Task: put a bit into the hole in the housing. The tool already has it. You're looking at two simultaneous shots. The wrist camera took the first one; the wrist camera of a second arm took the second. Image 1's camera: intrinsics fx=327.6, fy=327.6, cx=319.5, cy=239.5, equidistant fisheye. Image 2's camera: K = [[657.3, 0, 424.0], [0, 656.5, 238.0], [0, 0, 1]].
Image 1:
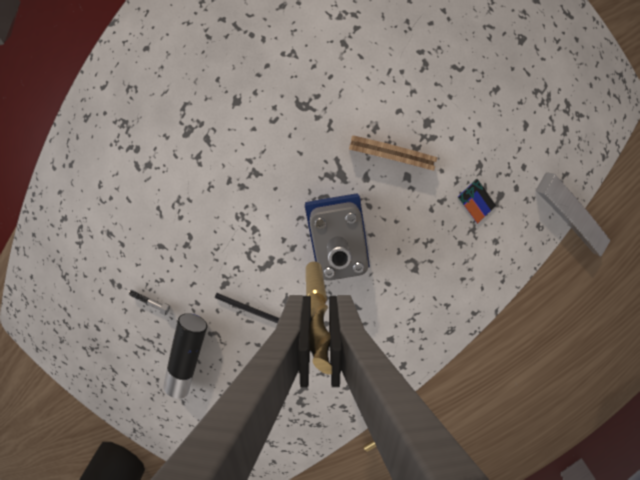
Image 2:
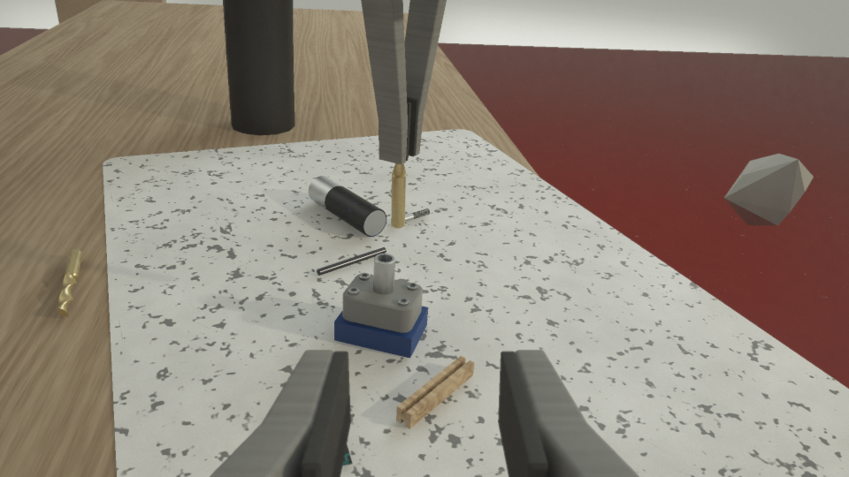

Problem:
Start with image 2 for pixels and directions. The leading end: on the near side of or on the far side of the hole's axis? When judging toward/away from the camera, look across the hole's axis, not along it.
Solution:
Far side

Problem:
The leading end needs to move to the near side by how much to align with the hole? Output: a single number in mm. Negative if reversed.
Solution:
10.4

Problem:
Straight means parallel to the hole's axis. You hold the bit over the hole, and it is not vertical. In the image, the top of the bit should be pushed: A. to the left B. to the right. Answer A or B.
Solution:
B

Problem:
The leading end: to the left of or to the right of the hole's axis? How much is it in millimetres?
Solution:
6.0 mm right

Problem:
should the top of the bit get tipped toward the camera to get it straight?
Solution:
no

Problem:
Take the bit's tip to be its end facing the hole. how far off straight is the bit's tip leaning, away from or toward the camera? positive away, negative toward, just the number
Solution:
+3°
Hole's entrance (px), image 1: (339, 258)
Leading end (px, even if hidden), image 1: (313, 268)
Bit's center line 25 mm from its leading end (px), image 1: (316, 294)
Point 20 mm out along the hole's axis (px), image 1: (342, 275)
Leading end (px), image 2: (397, 225)
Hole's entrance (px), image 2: (384, 258)
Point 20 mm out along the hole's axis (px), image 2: (386, 223)
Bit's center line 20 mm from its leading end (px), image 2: (398, 191)
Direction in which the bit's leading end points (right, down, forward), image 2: [-0.04, 0.86, 0.51]
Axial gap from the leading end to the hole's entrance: 13.9 mm
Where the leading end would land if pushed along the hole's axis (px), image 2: (396, 249)
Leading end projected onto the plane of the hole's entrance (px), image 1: (314, 257)
